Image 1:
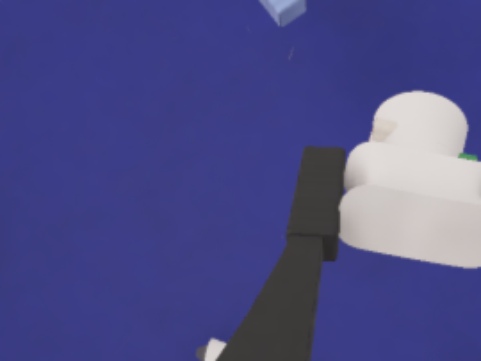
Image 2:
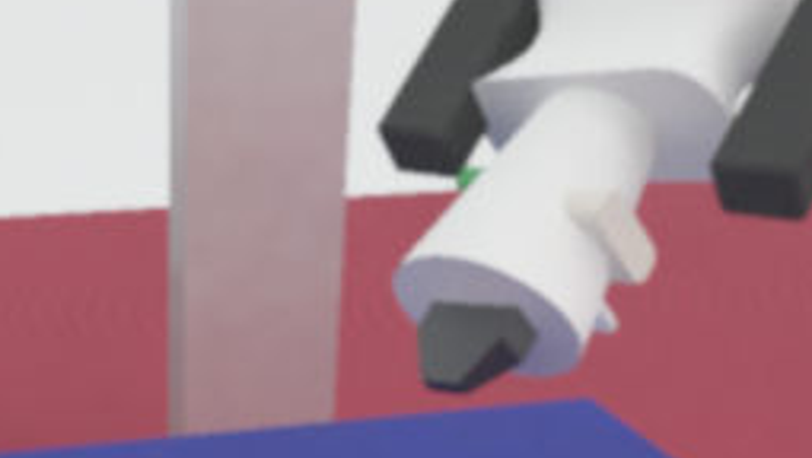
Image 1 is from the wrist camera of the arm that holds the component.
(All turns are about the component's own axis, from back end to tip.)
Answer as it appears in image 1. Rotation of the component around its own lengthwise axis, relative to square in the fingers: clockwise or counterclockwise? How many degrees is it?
clockwise, 12°
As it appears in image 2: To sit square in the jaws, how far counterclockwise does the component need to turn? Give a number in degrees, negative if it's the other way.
-12
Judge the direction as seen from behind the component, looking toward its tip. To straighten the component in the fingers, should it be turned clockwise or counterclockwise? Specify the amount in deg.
counterclockwise, 12°
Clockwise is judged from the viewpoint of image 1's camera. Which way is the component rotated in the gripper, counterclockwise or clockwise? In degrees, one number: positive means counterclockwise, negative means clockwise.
-12
